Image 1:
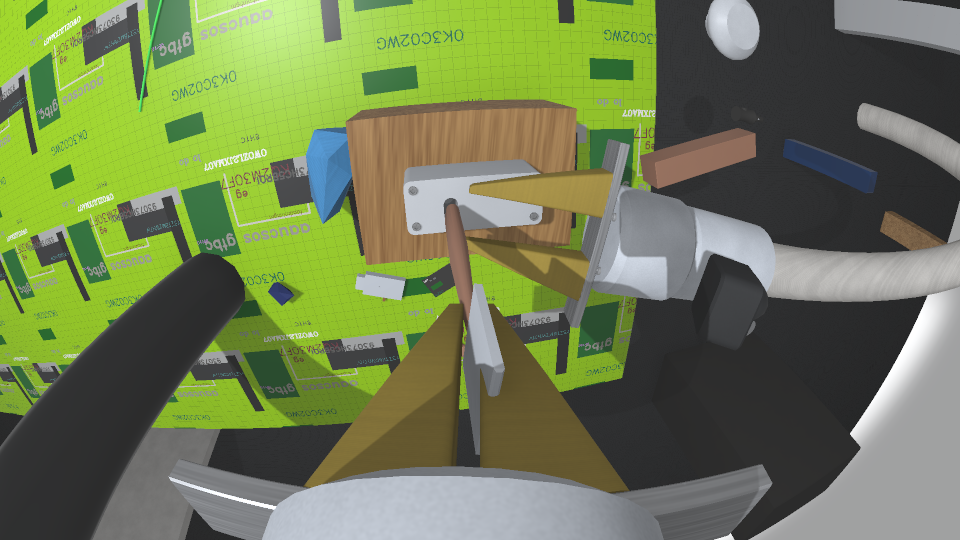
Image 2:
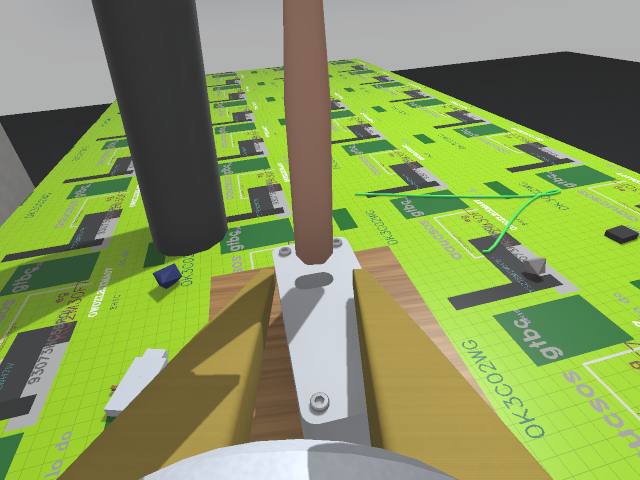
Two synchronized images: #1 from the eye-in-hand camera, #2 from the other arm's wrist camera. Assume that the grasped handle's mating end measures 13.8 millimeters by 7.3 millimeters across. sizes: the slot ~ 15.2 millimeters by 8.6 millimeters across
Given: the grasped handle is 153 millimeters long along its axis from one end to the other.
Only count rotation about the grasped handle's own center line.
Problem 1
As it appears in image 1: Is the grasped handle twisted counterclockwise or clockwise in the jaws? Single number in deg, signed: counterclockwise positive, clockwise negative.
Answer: -8
